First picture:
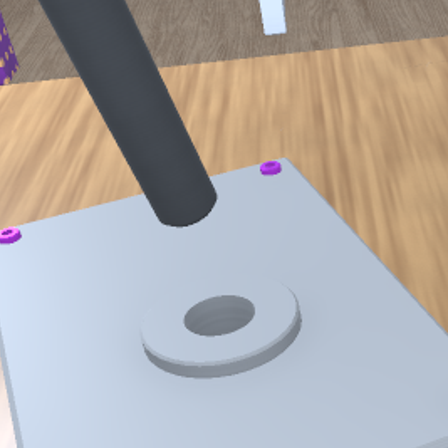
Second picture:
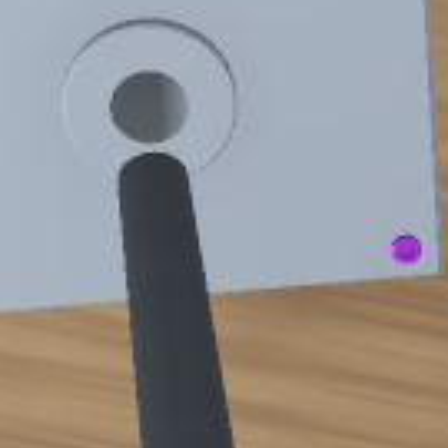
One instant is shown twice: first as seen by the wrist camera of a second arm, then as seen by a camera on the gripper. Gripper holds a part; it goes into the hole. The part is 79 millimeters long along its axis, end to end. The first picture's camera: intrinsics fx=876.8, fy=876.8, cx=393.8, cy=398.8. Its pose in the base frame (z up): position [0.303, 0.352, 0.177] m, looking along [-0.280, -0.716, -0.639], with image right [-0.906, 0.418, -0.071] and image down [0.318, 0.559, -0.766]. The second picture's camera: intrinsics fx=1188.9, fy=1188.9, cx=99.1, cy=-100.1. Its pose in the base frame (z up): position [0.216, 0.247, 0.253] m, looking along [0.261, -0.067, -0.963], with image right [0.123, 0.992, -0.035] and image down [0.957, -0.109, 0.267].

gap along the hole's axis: 17.6 mm
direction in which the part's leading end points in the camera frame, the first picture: [0.24, 0.65, 0.72]
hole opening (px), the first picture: (219, 315)
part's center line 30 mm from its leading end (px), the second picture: (178, 374)
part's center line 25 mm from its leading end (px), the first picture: (102, 40)
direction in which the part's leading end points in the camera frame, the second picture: [-0.05, -0.46, 0.89]
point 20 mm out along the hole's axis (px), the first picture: (190, 193)
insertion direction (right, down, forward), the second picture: [0.04, -0.27, 0.96]
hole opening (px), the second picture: (149, 107)
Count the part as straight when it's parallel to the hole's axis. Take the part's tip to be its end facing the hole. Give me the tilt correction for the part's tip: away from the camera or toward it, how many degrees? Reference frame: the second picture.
Away from the camera, 12°
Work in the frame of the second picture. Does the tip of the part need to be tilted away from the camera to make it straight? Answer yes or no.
yes
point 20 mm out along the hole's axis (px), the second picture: (150, 179)
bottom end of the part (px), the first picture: (190, 211)
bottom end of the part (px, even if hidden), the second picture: (152, 174)
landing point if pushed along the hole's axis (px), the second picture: (151, 111)
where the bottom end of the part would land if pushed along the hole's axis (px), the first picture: (215, 316)
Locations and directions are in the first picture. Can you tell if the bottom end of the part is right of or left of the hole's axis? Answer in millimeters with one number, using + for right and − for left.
-0.6
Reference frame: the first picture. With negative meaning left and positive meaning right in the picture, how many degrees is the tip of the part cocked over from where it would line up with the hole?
12°
